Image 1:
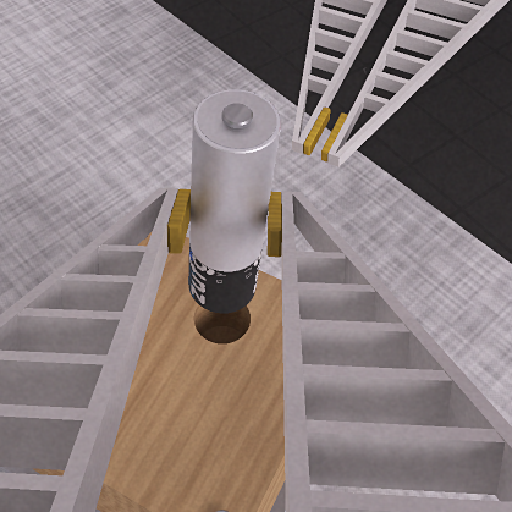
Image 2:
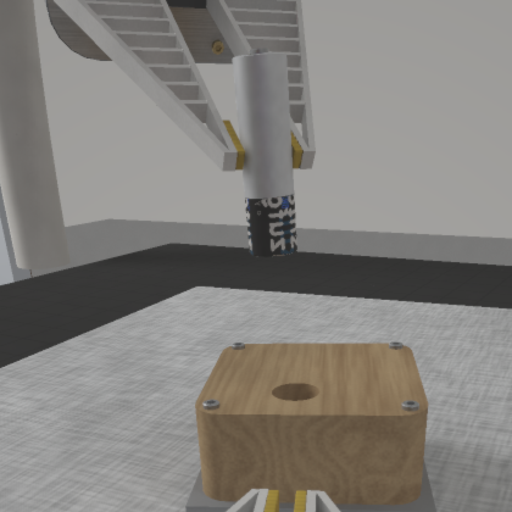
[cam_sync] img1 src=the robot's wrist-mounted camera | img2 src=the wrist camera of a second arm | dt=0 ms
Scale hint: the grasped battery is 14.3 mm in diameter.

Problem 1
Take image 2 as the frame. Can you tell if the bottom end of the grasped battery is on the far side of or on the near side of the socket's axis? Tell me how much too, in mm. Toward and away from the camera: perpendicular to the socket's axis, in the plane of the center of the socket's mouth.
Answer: far side, 13.1 mm

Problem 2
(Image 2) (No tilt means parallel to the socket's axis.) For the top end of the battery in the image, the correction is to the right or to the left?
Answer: right

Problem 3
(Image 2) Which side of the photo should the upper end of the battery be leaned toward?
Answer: The right.

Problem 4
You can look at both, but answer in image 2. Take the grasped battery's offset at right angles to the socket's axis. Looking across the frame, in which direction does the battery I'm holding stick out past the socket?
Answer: To the left.

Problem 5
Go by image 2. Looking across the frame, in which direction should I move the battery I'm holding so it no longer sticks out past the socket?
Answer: To the right.
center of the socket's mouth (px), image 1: [222, 318]
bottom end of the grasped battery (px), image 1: [222, 284]
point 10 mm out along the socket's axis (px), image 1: [222, 298]
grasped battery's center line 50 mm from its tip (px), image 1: [237, 118]
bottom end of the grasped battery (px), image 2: [273, 252]
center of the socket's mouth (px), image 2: [295, 391]
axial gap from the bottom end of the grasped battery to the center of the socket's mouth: 39.5 mm
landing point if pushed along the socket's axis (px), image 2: [277, 377]
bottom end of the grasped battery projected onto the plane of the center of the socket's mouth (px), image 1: [221, 369]
